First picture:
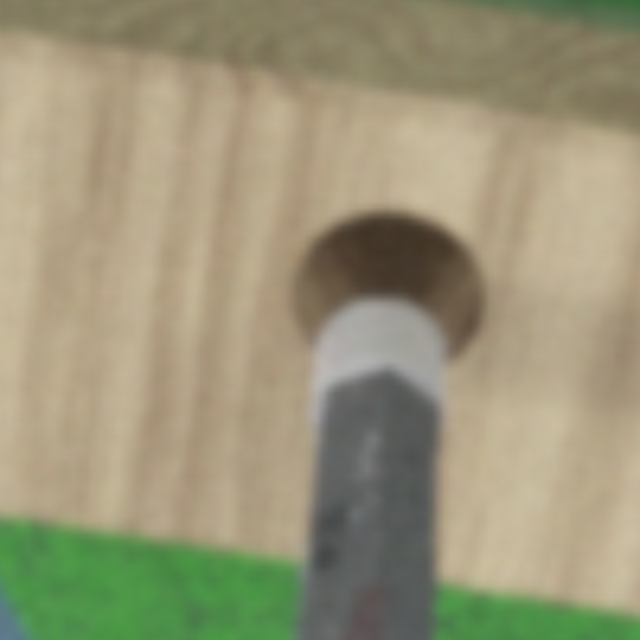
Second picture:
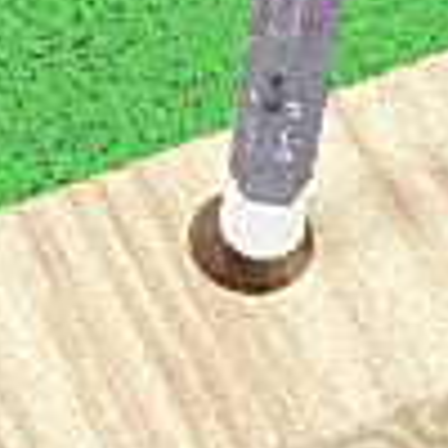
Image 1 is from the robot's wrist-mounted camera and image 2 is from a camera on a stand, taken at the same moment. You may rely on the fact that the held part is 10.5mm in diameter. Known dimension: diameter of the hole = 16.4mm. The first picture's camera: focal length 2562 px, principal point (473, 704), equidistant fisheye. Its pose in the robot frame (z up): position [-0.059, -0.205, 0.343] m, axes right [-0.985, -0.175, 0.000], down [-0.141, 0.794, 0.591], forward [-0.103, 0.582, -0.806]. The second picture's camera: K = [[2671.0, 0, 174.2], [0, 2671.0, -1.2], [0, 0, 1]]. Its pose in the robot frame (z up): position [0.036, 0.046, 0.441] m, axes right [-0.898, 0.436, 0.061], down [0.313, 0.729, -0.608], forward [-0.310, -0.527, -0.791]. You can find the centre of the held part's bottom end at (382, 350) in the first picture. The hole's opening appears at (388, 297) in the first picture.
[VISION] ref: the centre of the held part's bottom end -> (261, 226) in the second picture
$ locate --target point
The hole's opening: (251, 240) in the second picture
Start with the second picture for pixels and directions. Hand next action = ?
It's lined up and straight, so guide it straight in.
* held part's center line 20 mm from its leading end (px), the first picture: (374, 477)
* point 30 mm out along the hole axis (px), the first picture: (377, 484)
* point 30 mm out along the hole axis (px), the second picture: (272, 105)
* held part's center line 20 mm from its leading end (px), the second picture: (276, 136)
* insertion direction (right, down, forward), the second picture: [-0.06, 0.61, 0.79]
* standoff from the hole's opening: 6.0 mm
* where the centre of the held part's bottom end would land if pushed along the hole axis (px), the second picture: (257, 252)
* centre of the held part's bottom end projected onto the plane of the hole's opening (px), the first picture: (384, 317)
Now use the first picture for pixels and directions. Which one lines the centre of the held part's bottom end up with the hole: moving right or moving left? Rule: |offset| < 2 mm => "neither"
neither
